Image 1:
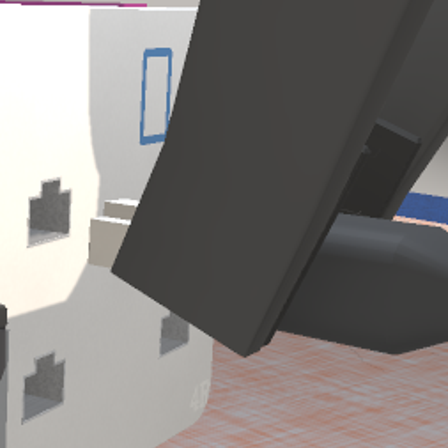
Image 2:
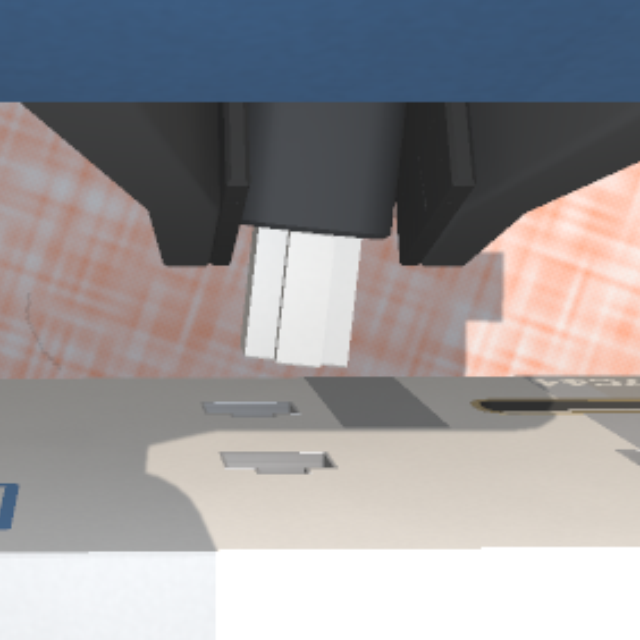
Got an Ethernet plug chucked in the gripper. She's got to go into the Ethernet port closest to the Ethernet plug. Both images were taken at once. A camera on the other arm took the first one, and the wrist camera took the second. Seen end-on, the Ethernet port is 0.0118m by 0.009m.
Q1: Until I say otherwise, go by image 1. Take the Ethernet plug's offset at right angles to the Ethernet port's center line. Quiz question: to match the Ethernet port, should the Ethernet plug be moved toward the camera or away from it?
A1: Away from it

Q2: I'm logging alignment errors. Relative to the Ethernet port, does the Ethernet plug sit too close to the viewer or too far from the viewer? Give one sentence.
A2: It sits too close to the viewer.

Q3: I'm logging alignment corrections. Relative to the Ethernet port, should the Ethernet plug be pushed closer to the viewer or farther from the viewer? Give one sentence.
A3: It should be pushed farther from the viewer.

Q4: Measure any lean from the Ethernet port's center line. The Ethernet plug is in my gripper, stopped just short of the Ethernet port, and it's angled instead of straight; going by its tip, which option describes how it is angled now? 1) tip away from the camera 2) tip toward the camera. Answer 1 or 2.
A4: 1

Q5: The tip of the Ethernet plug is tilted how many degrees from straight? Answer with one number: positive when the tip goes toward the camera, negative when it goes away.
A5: -6°

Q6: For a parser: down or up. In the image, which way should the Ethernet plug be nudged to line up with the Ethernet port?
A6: up
